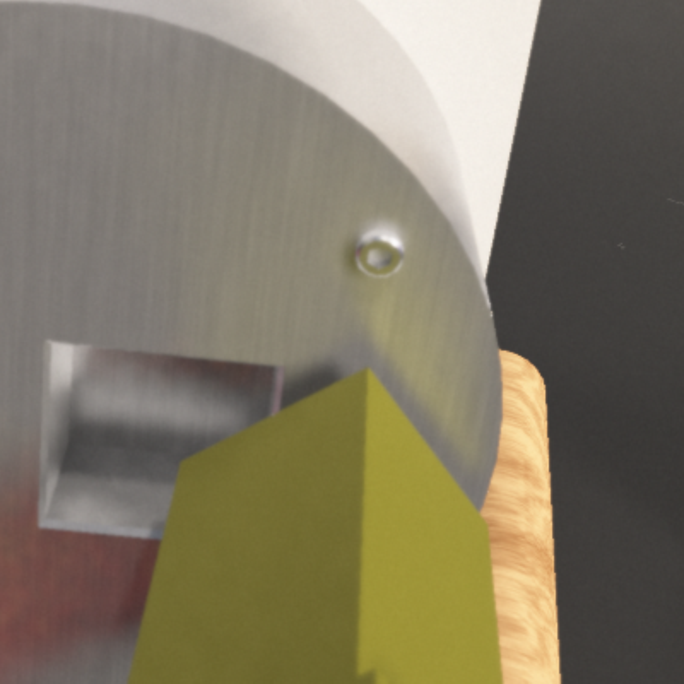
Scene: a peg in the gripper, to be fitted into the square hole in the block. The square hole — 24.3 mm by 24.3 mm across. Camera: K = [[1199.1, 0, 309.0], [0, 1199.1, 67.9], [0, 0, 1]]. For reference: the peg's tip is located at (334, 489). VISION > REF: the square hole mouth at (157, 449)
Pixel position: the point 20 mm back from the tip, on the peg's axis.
(324, 639)
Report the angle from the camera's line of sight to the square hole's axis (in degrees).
41.0°
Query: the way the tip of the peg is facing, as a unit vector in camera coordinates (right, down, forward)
[0.07, -0.38, 0.92]
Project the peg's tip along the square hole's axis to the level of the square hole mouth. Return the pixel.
(334, 471)
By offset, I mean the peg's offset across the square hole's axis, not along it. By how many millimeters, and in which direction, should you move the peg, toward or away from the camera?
0.8 mm toward the camera
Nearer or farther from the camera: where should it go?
nearer
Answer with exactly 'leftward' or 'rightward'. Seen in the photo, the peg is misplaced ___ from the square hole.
rightward
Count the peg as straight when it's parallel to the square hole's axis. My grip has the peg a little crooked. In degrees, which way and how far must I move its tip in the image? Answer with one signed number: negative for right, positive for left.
2.7°
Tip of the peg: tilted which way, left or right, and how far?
2.7° to the right
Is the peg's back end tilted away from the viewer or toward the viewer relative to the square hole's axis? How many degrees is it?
Toward, 0.1°
